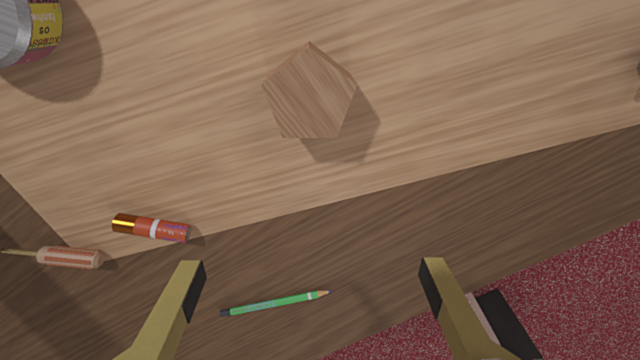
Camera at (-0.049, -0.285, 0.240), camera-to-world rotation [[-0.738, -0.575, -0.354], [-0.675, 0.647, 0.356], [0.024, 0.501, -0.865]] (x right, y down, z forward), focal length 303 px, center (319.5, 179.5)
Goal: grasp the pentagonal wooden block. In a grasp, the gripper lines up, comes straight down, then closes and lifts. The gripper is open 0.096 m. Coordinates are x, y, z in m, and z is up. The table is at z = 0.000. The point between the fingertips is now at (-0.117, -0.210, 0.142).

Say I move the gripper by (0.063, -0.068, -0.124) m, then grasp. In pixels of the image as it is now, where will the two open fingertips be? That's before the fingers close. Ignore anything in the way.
(235, 20) and (383, 21)

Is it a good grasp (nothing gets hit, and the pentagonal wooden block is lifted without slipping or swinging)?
No
